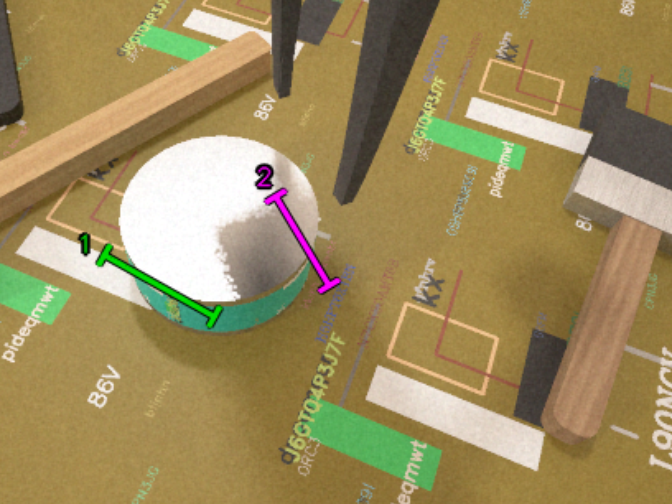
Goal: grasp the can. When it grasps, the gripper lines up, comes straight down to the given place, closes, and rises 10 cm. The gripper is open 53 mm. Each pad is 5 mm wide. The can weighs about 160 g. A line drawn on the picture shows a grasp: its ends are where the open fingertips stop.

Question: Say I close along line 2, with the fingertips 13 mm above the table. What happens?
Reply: A finger hits the can on the way in.
